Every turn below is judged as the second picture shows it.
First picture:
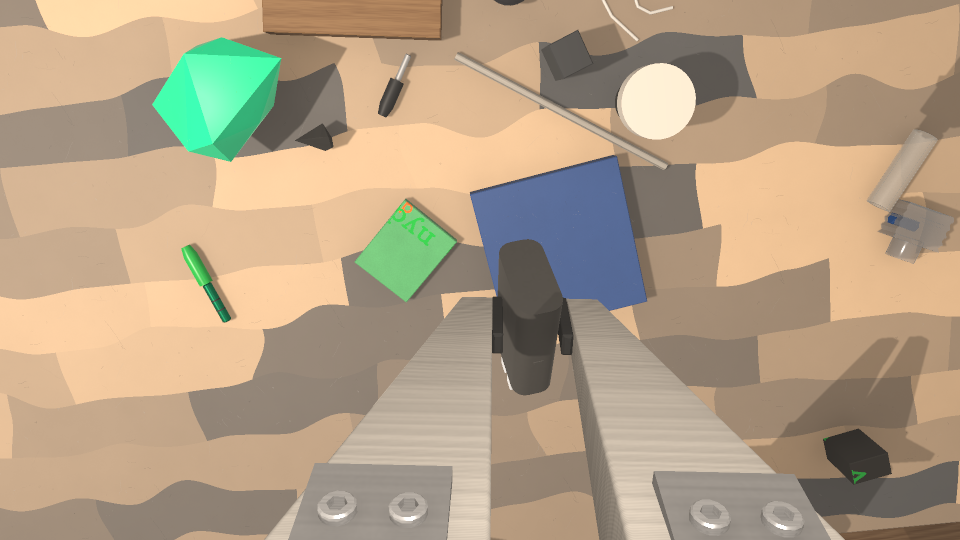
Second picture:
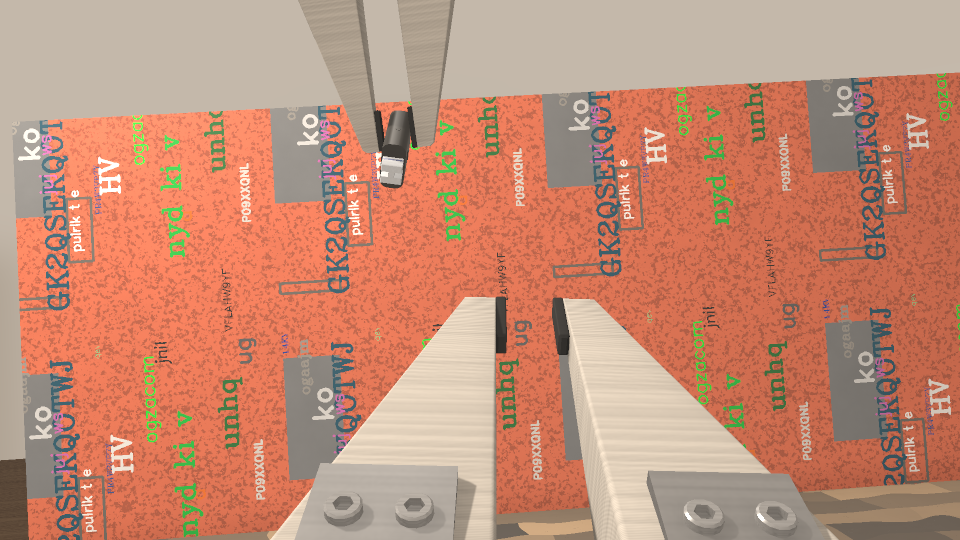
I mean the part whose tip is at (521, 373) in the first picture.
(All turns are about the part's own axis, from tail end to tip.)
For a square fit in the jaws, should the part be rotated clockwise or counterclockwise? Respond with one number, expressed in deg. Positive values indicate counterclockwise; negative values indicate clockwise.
+16
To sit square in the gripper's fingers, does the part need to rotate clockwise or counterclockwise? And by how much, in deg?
16 degrees counterclockwise
